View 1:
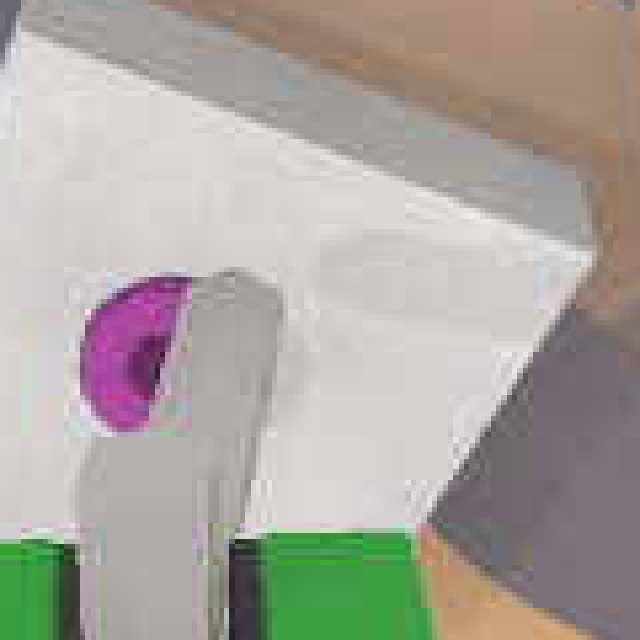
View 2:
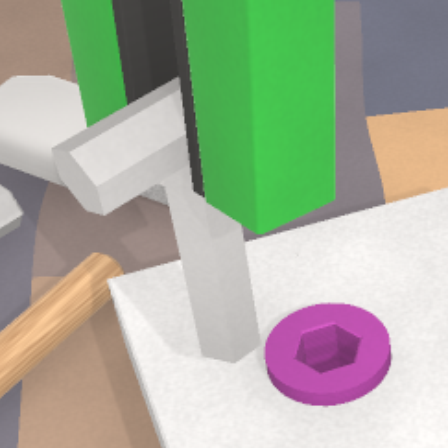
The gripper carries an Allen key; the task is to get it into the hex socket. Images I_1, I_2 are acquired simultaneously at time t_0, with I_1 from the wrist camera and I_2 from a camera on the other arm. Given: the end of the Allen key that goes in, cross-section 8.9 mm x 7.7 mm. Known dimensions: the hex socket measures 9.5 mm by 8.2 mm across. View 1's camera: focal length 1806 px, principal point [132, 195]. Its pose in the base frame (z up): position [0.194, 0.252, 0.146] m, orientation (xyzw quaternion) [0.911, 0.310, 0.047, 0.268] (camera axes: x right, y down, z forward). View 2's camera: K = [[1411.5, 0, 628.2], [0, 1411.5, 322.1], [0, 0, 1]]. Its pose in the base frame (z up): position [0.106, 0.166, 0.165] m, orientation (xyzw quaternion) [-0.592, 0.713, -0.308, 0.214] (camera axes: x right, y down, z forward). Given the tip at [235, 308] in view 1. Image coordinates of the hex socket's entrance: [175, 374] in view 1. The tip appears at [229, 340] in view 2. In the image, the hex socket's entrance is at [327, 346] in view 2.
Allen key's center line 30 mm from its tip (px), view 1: [178, 542]
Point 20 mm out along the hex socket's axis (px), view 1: [160, 526]
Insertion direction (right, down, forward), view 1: [0.08, -0.52, 0.85]
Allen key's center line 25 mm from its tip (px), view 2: [205, 214]
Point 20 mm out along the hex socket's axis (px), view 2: [313, 242]
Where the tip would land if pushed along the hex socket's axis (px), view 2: [236, 372]
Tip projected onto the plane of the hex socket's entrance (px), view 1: [237, 265]
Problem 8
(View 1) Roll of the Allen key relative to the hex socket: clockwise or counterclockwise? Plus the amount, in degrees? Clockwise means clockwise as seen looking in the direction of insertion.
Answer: Counterclockwise, 23°
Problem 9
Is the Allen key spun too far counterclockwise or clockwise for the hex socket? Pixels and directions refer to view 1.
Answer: Counterclockwise
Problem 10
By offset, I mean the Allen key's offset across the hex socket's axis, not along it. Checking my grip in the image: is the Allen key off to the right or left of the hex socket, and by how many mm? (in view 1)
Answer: Right, 4.6 mm
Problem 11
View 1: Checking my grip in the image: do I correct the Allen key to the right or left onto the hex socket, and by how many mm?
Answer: Left, 4.6 mm
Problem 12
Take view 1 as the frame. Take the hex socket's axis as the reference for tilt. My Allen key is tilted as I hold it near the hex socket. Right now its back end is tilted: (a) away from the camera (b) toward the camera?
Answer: b
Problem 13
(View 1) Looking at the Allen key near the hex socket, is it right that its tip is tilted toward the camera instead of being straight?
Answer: No
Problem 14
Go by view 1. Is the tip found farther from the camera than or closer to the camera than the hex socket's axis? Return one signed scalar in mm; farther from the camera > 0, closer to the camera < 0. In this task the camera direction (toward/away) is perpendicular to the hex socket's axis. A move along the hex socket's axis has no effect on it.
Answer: -12.1
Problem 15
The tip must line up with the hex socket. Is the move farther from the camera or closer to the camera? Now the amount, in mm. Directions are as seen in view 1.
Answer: Farther, 12.1 mm
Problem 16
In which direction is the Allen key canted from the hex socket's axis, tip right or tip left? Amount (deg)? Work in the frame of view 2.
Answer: Left, 1°
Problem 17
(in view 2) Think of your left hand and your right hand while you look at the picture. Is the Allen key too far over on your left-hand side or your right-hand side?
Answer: It's too far over on the left-hand side.
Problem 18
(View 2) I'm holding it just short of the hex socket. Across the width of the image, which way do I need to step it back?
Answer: To the right.
